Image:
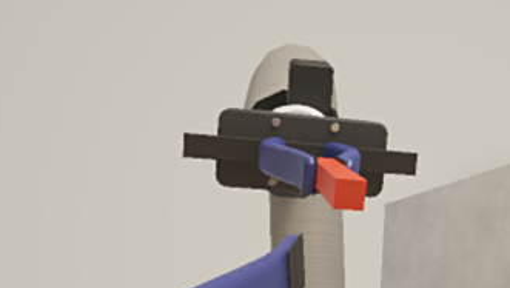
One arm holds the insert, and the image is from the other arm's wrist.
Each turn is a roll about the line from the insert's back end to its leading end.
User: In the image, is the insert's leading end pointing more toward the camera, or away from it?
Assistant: toward
